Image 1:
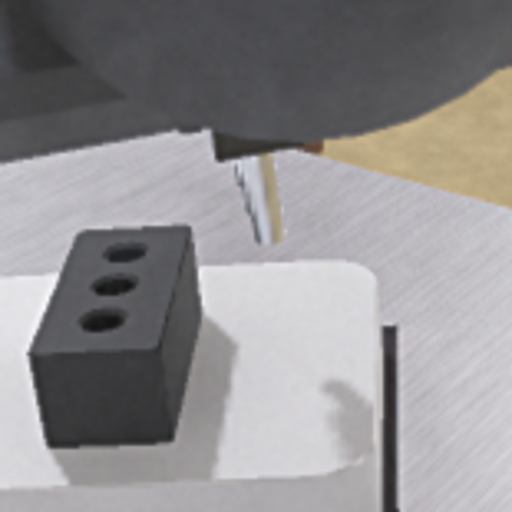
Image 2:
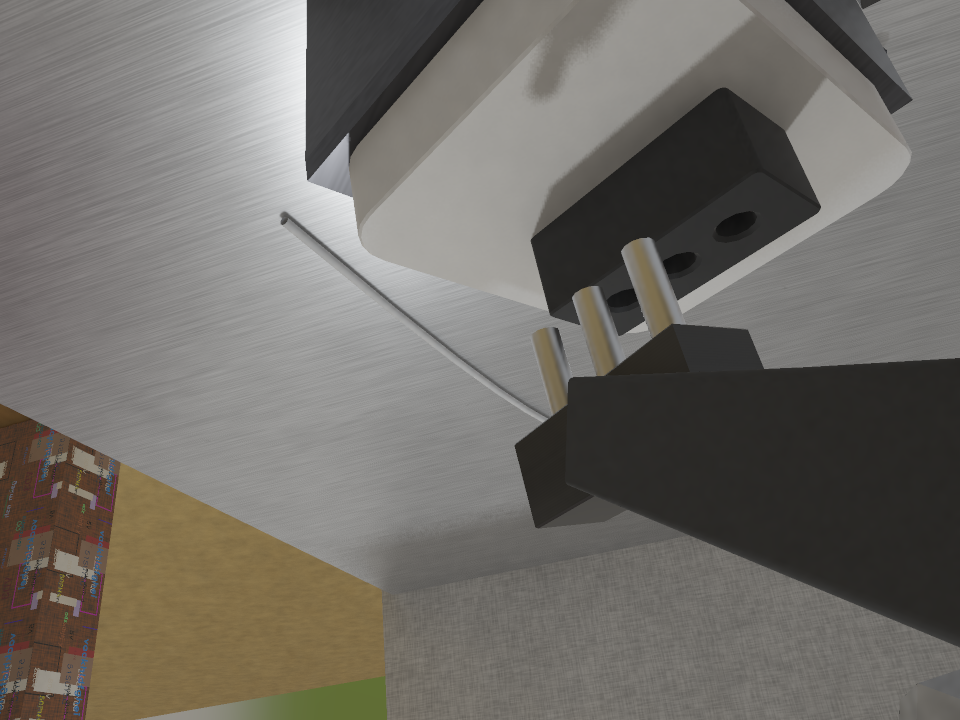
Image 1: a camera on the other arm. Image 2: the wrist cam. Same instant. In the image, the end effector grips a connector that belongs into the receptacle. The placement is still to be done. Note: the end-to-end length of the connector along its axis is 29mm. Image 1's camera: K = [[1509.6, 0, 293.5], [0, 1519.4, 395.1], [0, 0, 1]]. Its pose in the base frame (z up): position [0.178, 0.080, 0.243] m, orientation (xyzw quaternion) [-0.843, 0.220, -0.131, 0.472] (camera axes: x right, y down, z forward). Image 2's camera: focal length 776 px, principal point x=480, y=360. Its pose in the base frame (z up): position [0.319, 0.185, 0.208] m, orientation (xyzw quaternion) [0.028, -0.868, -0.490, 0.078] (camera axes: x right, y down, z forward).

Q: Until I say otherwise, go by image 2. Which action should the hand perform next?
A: Swing the connector's rear end 2.6 degrees to the near side, pivoting on its leading end. Twist it 12.5 degrees clockwise, as seen from its rear end. Shift the connector 15 mm right and 20 mm to the far side. Then guide it straight in.
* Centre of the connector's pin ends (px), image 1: x=259, y=208
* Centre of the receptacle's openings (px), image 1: x=114, y=284
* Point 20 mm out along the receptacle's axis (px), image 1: x=96, y=169
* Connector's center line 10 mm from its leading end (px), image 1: x=249, y=149
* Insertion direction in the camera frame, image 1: [0.09, 0.85, 0.51]
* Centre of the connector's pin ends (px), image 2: x=587, y=294
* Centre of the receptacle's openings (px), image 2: x=678, y=266
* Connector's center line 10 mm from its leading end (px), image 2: x=607, y=354
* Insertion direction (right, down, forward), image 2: [-0.18, -0.88, 0.45]
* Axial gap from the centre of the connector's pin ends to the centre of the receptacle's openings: 11 mm
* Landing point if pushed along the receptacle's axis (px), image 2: x=570, y=235
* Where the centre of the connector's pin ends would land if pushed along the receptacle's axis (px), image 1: x=265, y=268
